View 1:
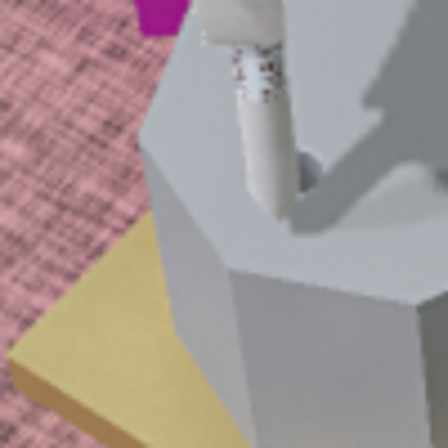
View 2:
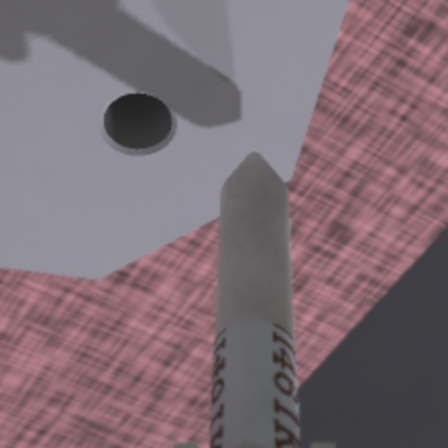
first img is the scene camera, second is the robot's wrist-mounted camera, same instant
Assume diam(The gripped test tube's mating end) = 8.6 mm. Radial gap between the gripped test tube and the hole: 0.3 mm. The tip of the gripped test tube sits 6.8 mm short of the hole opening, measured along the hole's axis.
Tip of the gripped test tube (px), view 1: [279, 216]
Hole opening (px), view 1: [295, 169]
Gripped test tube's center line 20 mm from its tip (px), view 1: [268, 137]
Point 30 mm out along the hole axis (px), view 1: [280, 58]
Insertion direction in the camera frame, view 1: [0.02, 0.56, 0.83]
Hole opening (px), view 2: [137, 124]
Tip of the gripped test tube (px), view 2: [254, 158]
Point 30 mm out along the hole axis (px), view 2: [131, 278]
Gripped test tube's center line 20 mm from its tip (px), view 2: [254, 262]
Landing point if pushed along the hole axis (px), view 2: [251, 128]
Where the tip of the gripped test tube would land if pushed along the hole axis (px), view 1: [282, 241]
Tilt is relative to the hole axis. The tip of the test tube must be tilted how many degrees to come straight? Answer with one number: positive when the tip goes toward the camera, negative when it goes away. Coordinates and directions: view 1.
-3.8°
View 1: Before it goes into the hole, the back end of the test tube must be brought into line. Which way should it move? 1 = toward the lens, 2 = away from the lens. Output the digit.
1
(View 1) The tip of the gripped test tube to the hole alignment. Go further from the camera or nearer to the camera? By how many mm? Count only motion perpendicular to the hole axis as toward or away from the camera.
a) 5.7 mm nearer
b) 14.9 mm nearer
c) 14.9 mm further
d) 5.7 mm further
c
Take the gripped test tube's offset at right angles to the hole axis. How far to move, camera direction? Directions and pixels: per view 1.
14.9 mm away from the camera.
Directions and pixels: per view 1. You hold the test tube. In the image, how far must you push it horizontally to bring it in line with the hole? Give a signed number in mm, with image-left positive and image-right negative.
-3.9 mm
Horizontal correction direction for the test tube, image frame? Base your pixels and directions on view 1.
right
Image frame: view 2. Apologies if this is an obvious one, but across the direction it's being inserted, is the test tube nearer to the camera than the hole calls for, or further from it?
further
